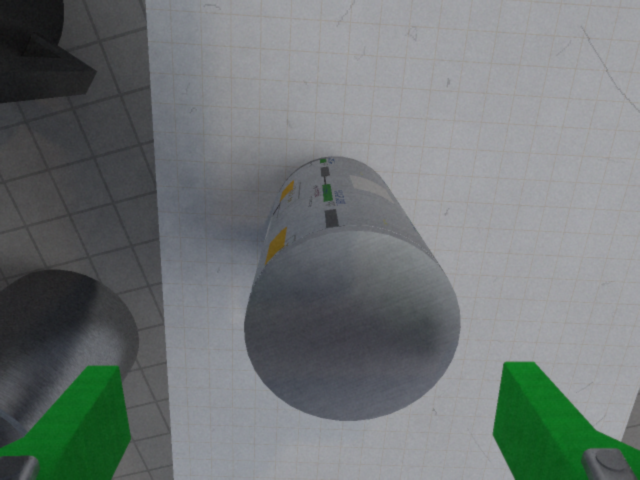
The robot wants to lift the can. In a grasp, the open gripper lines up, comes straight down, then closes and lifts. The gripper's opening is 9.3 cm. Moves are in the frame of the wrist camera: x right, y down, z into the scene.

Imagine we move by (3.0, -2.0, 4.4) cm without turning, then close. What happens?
A finger hits the can on the way in.

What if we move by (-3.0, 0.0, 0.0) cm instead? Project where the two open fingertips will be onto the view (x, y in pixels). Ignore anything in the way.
(5, 404) and (379, 400)

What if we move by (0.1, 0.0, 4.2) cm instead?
(181, 360) and (455, 358)

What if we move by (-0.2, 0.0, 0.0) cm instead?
(119, 404) and (491, 400)

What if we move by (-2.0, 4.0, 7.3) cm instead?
(150, 440) and (380, 437)
